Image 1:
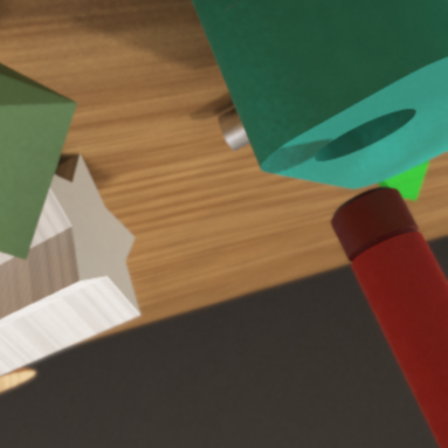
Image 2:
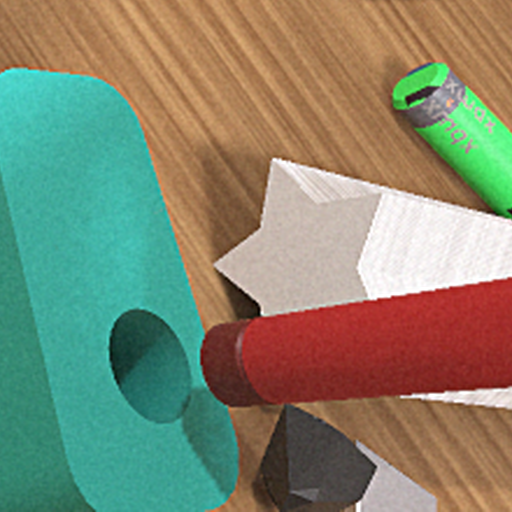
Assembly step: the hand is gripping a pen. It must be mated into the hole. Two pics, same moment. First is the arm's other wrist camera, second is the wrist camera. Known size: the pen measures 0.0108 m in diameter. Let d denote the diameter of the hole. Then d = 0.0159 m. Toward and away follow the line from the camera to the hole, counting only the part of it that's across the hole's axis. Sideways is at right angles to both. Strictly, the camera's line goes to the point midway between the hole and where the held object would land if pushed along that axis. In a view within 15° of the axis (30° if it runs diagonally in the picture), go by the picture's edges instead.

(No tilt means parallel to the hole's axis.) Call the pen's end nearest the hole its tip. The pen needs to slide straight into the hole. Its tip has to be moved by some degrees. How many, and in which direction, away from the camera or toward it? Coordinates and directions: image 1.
9 degrees, toward the camera.
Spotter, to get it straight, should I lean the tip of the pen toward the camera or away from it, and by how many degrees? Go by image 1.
Toward the camera, 9°
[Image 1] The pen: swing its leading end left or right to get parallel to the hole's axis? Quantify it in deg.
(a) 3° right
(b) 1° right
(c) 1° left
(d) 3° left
a
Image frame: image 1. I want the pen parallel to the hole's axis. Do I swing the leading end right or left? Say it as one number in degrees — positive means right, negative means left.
3
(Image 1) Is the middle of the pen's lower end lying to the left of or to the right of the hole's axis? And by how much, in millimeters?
4 mm left
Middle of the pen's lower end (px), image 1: (361,202)
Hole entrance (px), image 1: (363,136)
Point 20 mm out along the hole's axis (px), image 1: (413,250)
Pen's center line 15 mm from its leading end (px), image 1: (403,285)
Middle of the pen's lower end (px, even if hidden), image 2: (224,365)
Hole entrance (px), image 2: (151,364)
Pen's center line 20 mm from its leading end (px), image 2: (340,352)
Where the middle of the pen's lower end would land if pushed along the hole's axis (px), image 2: (173,382)
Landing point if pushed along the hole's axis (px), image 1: (337,146)
